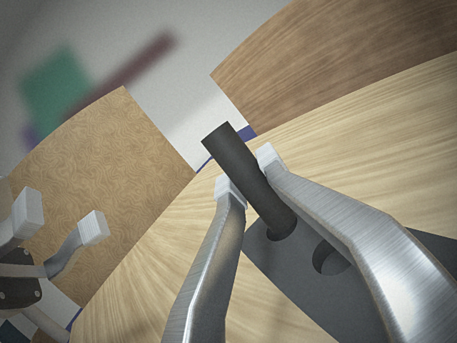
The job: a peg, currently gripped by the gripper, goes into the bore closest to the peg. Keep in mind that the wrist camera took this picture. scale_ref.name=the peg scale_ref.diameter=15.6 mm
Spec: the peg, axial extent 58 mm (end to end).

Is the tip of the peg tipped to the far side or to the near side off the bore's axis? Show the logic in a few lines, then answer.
If it were straight, the peg would be seen about 51° from end-on
It's seen about 57° from end-on
Its top leans 57 - 51 = 6° to the far side, so its tip points to the near side
So: Near side

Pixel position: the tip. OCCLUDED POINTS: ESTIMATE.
(283, 222)

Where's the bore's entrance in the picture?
(281, 226)

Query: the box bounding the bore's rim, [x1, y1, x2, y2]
[266, 212, 297, 241]

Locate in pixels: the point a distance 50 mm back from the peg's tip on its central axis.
(225, 145)

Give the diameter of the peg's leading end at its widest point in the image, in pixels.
29 px

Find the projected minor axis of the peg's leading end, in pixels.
16 px

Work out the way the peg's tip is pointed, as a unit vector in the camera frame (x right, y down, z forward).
[0.61, 0.77, 0.17]

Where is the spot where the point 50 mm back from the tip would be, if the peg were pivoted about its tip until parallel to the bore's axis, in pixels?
(223, 148)

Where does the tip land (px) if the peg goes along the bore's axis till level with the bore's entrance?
(284, 224)

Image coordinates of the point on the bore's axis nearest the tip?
(279, 224)
